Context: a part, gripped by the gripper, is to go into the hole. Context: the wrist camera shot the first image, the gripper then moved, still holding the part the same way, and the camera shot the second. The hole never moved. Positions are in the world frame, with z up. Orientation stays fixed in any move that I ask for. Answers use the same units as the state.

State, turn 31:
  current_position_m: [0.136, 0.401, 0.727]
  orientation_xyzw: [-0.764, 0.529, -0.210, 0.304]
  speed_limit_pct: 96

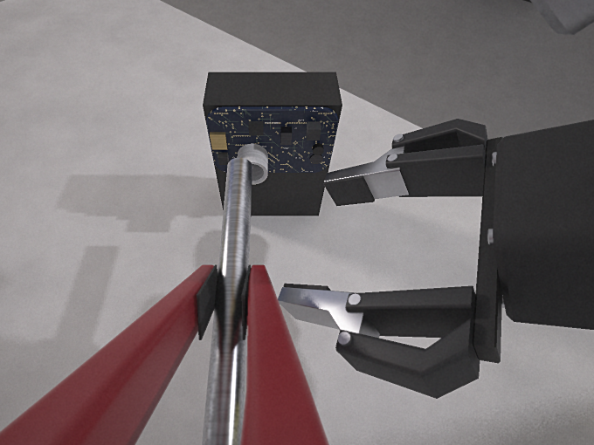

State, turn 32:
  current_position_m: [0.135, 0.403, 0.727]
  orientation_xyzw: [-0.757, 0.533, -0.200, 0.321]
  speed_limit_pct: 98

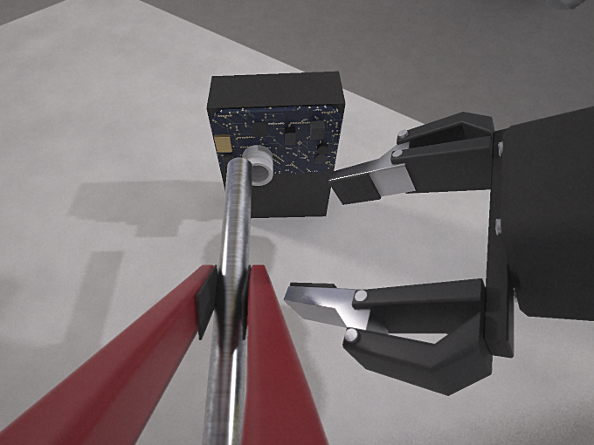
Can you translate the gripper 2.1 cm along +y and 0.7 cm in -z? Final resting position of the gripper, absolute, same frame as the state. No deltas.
[0.135, 0.424, 0.720]
